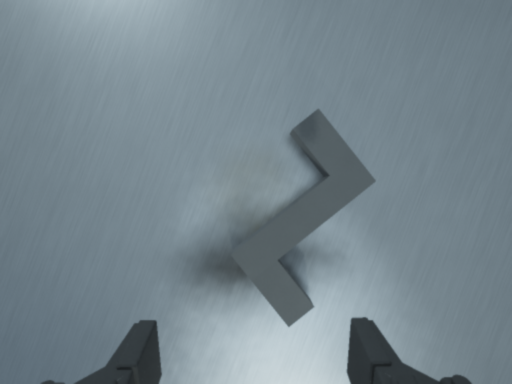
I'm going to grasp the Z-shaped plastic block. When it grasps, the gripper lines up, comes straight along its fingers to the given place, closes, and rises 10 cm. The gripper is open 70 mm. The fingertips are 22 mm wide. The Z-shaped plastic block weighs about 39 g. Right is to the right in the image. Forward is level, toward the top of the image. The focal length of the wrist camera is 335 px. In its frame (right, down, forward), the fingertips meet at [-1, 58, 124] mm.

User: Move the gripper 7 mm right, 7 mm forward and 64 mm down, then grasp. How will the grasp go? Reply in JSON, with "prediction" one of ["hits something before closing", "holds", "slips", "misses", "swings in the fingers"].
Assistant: {"prediction": "holds"}
